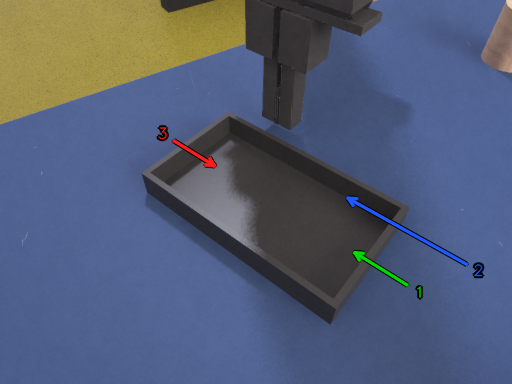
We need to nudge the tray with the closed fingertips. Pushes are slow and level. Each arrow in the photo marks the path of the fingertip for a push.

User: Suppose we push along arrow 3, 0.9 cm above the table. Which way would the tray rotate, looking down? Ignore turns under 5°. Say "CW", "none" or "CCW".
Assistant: none
